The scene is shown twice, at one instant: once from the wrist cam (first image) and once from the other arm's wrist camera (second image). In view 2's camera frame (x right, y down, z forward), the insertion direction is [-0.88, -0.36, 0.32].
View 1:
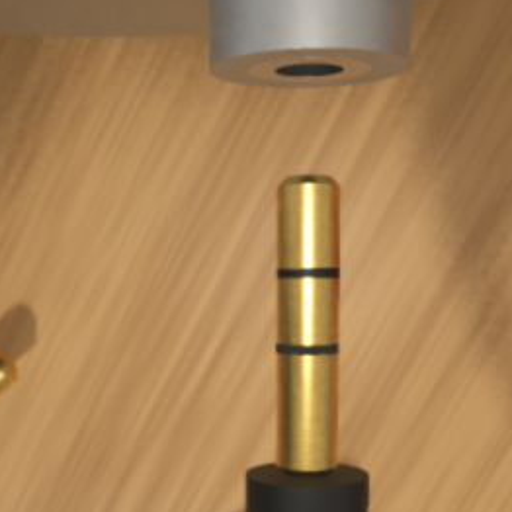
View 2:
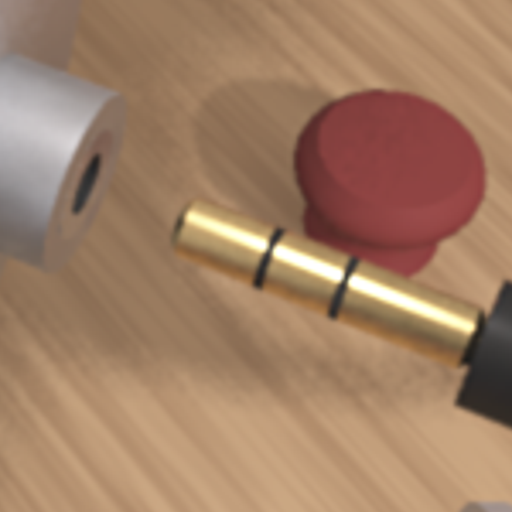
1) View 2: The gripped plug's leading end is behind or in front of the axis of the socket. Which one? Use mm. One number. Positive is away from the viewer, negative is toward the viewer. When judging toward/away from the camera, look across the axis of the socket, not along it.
0.1
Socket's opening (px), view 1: (309, 70)
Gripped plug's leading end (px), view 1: (308, 176)
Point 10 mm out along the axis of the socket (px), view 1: (308, 174)
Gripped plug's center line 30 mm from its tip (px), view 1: (306, 473)
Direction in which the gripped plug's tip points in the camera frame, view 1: [-0.01, -0.99, -0.12]
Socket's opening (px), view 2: (86, 184)
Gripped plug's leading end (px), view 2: (179, 223)
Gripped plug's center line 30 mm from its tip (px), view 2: (478, 342)
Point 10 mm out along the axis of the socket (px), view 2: (177, 221)
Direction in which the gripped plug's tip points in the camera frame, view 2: [-0.88, -0.35, 0.33]
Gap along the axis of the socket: 10.3 mm
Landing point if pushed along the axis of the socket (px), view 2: (86, 185)
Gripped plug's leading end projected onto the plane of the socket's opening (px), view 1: (308, 70)

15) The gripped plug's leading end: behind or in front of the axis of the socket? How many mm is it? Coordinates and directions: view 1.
Behind, 0.1 mm

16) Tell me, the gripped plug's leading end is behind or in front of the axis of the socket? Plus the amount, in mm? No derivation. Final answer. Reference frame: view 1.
Behind, 0.1 mm

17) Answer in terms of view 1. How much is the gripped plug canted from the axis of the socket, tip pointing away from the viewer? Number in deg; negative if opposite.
0
